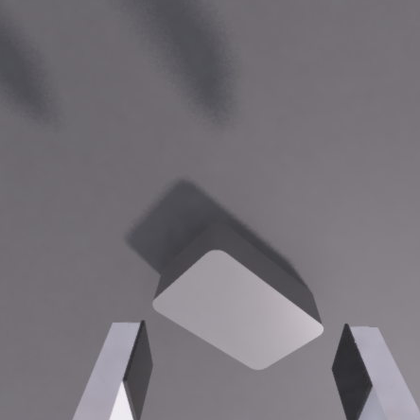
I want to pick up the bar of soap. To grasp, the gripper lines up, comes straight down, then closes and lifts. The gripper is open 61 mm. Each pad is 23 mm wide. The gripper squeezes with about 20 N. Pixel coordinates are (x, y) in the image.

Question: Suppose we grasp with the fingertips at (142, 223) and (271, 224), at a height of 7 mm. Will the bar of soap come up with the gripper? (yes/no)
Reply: no
